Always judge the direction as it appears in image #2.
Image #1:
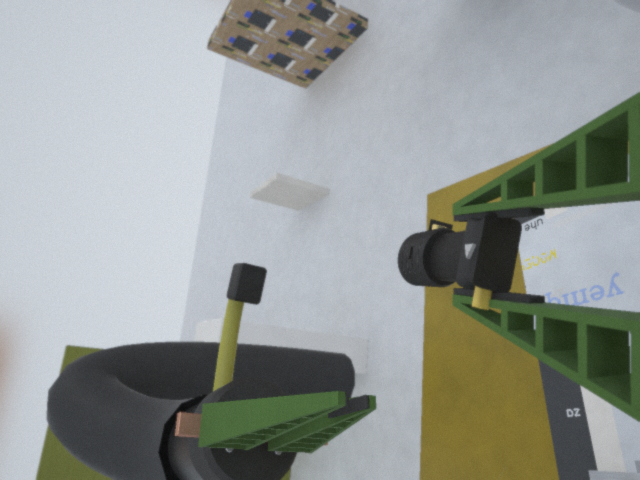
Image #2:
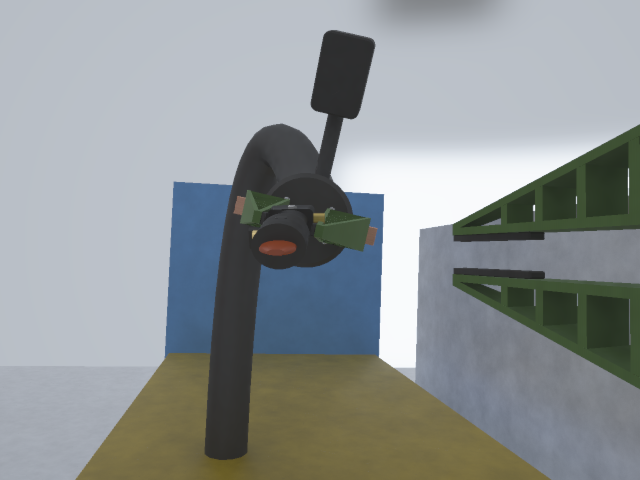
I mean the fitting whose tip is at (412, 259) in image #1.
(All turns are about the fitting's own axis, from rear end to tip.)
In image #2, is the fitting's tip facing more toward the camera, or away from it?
toward
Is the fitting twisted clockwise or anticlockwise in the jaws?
anticlockwise
